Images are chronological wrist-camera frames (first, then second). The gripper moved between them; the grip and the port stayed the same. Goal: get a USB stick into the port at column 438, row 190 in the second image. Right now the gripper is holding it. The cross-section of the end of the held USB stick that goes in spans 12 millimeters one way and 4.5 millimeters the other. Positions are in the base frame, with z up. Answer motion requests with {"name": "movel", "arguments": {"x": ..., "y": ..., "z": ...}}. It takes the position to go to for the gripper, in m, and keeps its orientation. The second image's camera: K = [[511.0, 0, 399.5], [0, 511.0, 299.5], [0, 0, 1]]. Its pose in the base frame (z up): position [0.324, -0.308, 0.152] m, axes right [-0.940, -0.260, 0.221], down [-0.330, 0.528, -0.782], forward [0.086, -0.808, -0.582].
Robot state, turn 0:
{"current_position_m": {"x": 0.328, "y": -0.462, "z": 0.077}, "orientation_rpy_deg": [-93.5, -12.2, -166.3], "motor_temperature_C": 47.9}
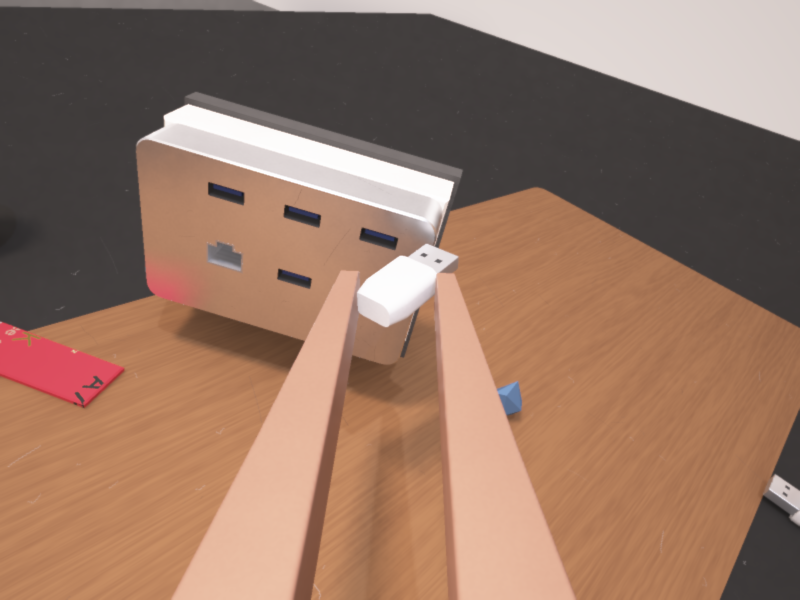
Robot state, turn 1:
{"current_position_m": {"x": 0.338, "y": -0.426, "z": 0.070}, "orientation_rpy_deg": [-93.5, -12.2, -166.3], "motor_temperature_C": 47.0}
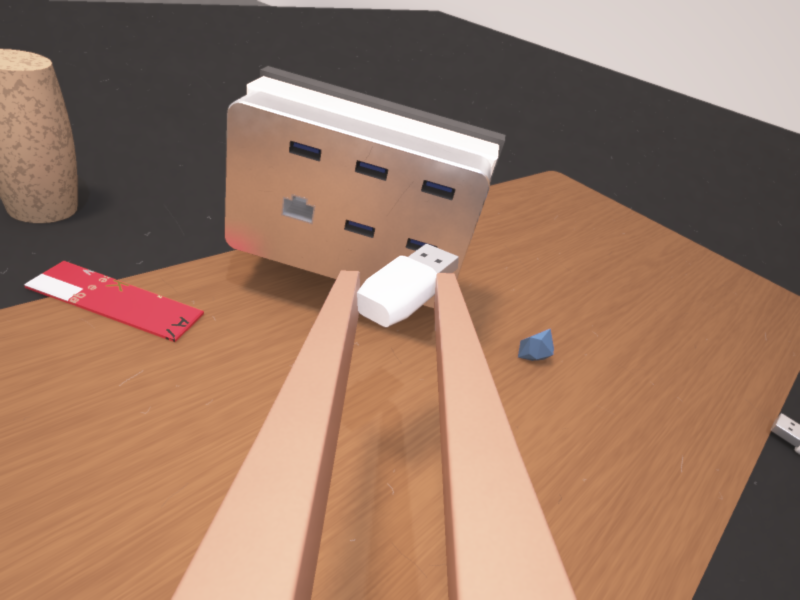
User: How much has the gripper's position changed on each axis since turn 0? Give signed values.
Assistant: {"x": 0.010, "y": 0.036, "z": -0.007}
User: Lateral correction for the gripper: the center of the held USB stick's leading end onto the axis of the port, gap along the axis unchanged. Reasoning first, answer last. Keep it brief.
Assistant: Now at {"x": 0.338, "y": -0.426, "z": 0.070}
Move by {"x": 0.007, "y": 0.001, "z": 0.002}
x: 0.338 + 0.007 = 0.345
y: -0.426 + 0.001 = -0.425
z: 0.070 + 0.002 = 0.072
So: {"name": "movel", "arguments": {"x": 0.345, "y": -0.425, "z": 0.072}}
